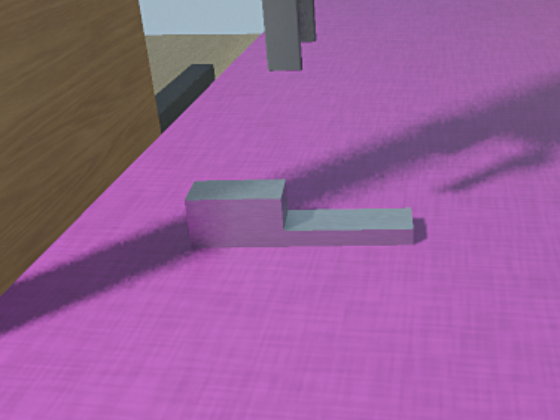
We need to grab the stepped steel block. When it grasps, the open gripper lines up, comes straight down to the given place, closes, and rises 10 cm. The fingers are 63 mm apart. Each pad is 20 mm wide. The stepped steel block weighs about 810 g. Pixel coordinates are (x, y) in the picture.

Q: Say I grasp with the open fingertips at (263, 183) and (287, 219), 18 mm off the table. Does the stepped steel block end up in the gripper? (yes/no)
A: no
